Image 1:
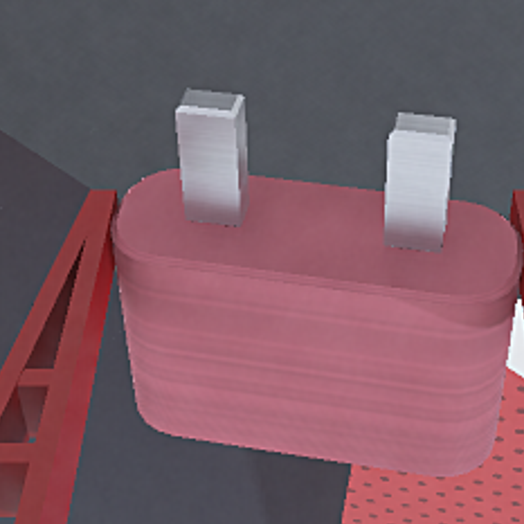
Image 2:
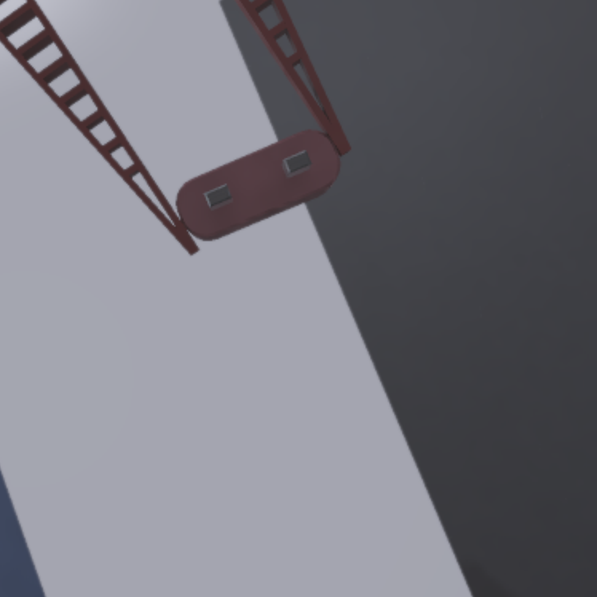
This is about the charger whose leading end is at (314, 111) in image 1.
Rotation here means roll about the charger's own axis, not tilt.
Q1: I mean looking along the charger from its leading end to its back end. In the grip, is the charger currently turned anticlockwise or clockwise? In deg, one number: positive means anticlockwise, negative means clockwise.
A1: -11.0

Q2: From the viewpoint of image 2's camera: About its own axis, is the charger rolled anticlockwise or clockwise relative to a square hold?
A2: clockwise

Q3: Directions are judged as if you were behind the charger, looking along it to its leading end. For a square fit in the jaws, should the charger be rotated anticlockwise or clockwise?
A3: clockwise

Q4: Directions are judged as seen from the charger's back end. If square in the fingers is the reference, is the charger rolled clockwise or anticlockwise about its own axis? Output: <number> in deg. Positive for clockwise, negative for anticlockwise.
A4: -11.0
